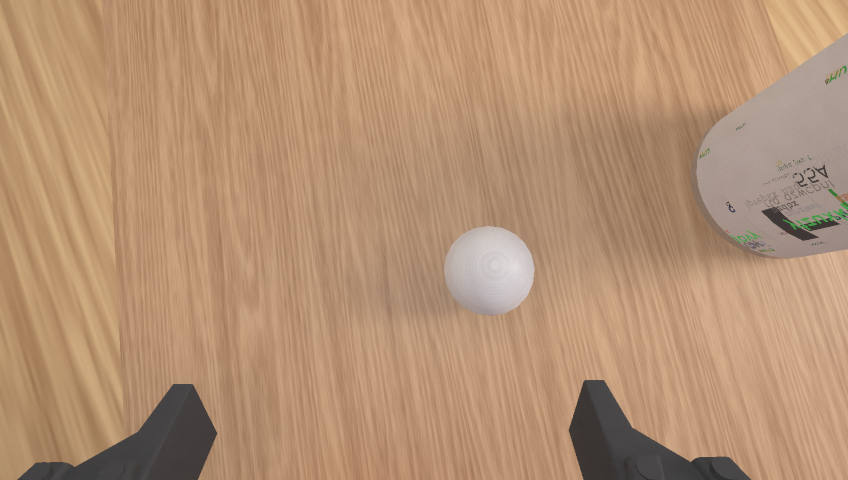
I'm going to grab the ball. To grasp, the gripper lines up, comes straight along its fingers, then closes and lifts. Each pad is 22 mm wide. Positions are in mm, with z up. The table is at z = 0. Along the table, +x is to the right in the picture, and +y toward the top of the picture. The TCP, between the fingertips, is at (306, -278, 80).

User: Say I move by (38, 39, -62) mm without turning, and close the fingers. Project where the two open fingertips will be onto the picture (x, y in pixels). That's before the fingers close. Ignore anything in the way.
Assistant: (379, 282) and (611, 280)

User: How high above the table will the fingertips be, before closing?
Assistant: 18 mm

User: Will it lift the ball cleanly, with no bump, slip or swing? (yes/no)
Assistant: yes

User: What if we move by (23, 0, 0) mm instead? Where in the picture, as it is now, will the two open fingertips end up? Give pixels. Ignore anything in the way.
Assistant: (292, 410) and (663, 407)

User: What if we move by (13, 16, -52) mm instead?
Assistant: (310, 337) and (562, 335)
